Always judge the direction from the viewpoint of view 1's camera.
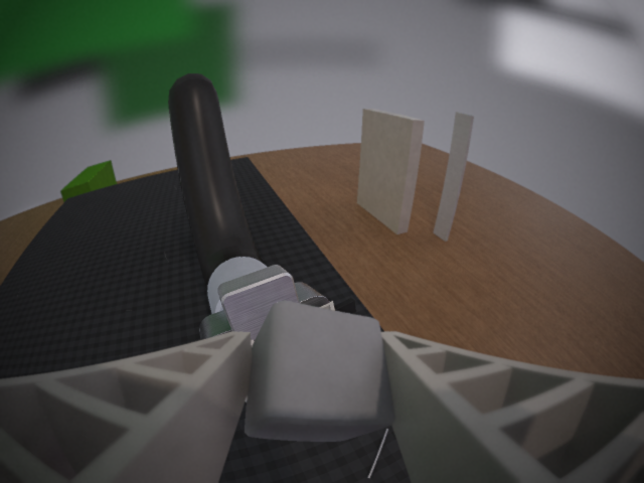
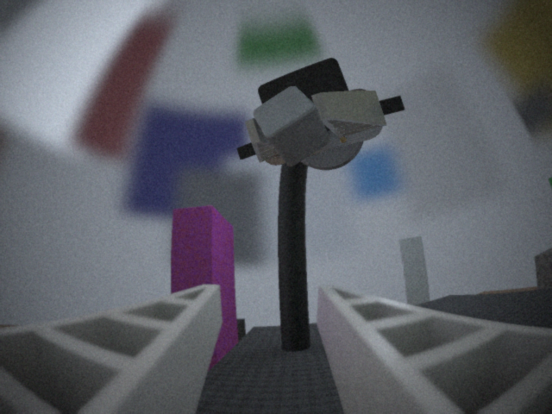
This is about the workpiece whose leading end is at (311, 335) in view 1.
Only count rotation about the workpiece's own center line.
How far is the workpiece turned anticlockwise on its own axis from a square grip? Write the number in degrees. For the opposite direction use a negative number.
-22

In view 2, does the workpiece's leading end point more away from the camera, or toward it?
toward
